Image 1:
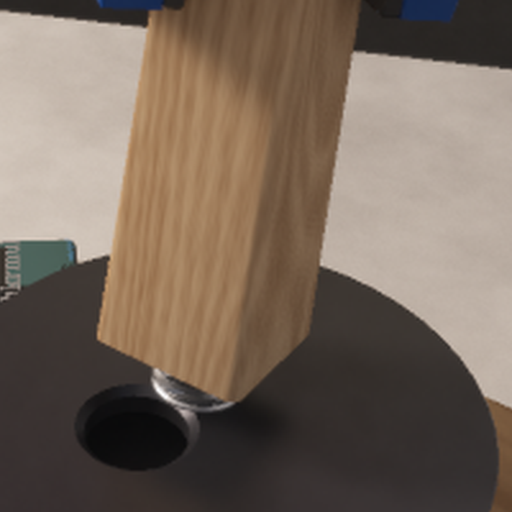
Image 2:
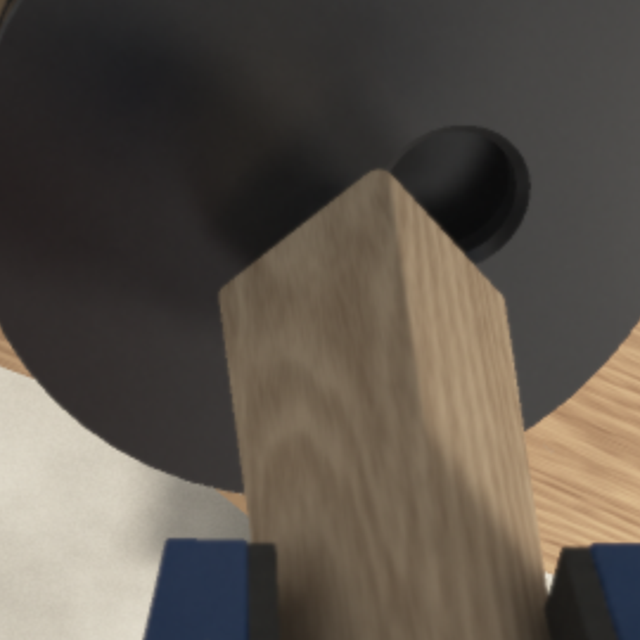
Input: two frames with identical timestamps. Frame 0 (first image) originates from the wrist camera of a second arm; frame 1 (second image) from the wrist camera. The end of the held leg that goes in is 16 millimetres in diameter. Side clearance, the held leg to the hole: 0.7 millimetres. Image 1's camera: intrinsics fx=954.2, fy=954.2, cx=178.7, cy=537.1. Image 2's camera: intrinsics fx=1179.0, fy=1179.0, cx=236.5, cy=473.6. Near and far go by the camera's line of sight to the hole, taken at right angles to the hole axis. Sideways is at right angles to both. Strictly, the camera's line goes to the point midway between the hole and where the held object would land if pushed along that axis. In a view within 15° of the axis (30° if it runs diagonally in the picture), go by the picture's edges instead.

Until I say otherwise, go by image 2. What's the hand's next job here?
Tilt the held leg's back end 6° right, pivoting on its tip. Shift the held leg 1.35 cm right and 0.11 cm to the near side. Then slide it straight in.
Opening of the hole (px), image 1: (137, 425)
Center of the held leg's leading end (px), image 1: (197, 385)
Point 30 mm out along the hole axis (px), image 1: (141, 267)
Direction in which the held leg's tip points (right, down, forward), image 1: [-0.11, 0.69, 0.72]
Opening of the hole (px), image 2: (451, 202)
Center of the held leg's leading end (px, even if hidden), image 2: (355, 255)
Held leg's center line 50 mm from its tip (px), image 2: (394, 530)
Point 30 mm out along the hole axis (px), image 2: (513, 327)
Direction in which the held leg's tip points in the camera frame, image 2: [0.00, -0.67, 0.74]
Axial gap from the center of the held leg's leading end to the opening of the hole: 0.08 cm
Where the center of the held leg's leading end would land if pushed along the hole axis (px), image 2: (354, 252)
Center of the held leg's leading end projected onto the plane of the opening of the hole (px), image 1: (197, 389)

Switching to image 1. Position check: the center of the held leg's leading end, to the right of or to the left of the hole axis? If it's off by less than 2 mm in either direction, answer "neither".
Right
